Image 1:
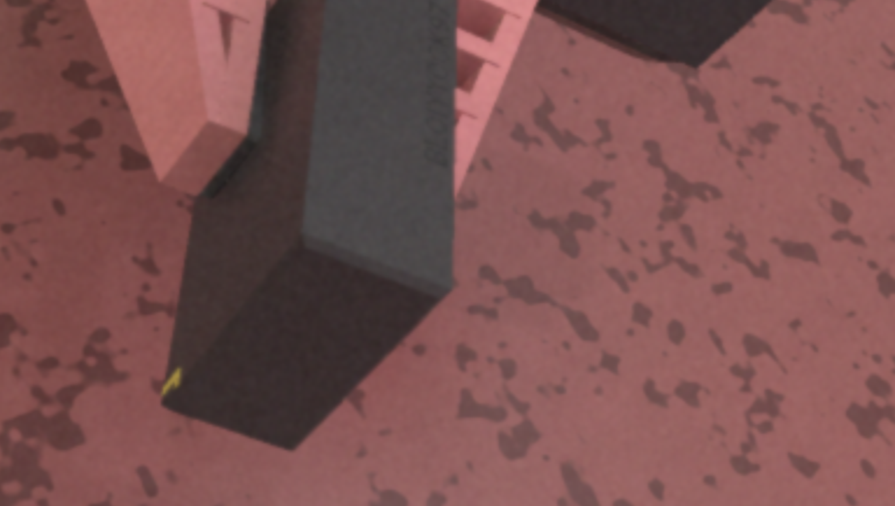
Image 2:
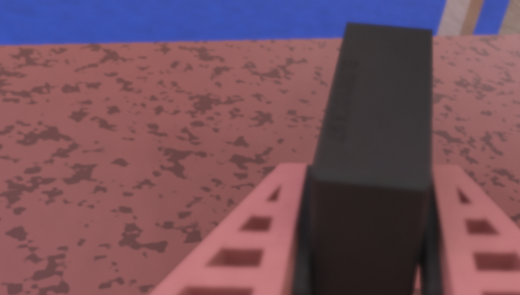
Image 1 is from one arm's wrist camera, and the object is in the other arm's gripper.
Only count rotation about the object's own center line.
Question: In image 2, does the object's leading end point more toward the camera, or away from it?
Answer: away
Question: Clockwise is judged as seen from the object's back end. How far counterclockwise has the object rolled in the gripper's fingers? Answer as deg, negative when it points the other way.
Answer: -3.2
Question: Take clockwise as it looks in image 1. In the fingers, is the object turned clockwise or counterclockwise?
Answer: counterclockwise
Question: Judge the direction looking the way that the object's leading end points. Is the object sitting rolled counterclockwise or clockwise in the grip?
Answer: clockwise
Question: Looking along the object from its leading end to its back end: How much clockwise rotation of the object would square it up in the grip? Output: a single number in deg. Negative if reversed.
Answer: 3.2
